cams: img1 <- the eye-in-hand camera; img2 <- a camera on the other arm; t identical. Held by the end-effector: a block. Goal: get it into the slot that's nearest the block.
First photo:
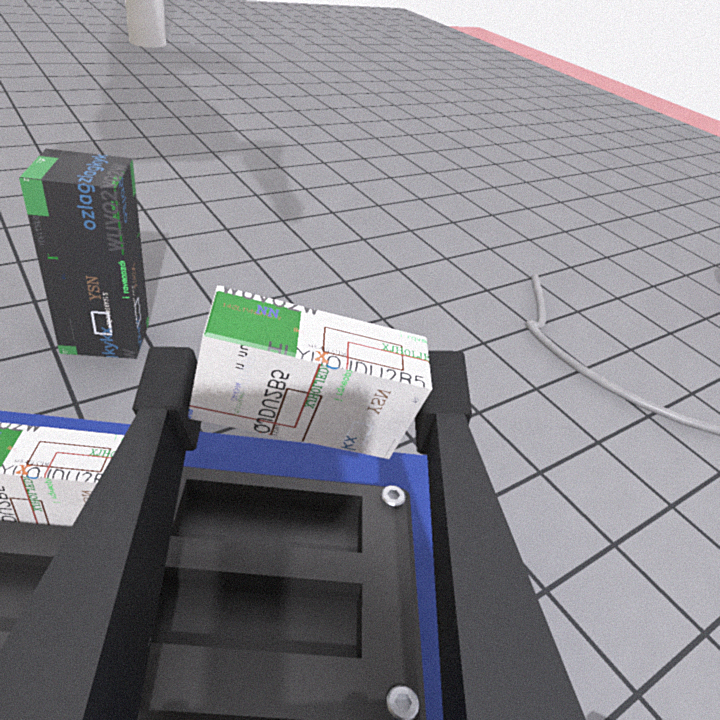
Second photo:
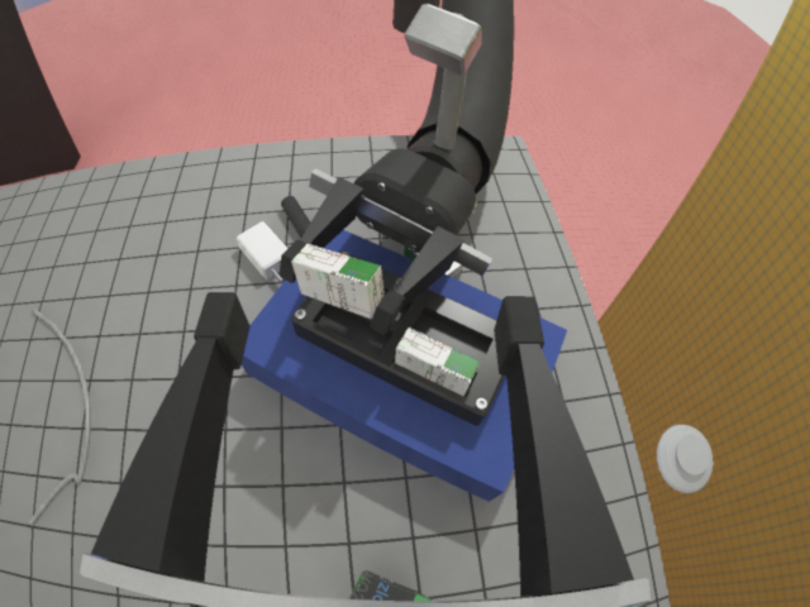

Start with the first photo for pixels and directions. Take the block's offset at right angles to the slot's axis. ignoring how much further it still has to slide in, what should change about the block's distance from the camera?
make it closer
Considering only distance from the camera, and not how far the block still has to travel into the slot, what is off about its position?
It is too far from the camera
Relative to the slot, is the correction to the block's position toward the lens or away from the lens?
Toward the lens
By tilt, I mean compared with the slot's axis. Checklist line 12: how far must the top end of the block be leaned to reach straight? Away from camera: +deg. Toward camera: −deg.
5°
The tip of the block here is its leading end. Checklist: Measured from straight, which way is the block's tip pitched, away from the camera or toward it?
The tip is pitched 5° away from the camera.
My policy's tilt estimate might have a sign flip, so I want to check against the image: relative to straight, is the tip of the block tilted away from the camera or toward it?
The tip is tilted away from the camera.
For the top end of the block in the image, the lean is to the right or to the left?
right
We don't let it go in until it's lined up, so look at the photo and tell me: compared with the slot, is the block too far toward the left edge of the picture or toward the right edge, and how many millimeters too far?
Toward the right edge, 3.1 mm
